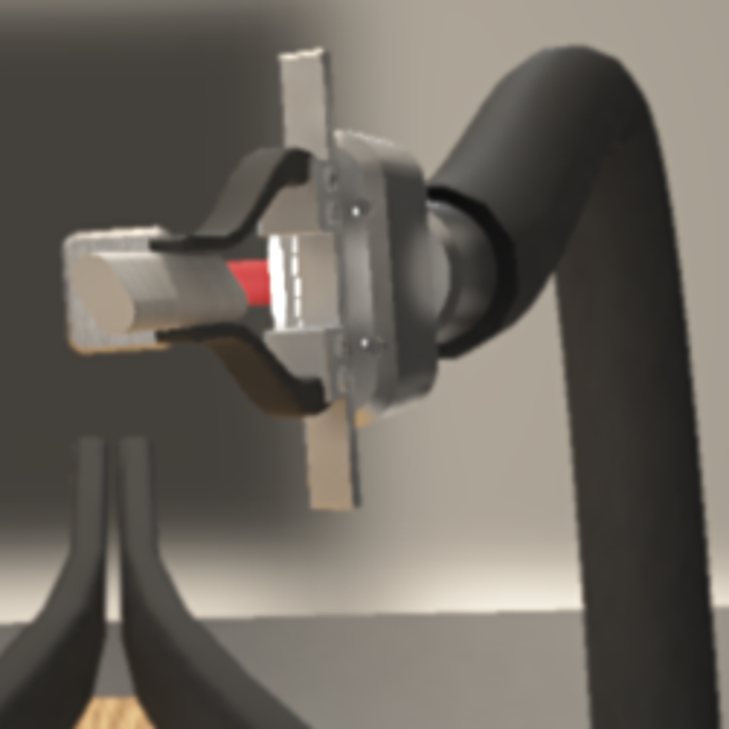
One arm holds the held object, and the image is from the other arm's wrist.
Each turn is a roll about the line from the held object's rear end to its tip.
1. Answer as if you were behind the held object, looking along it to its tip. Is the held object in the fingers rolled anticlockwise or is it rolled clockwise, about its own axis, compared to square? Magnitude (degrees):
31.9° clockwise
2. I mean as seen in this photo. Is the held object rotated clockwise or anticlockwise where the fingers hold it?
anticlockwise
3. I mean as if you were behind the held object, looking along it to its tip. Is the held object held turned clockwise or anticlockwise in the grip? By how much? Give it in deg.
31.9° clockwise
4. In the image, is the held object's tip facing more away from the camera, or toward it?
toward
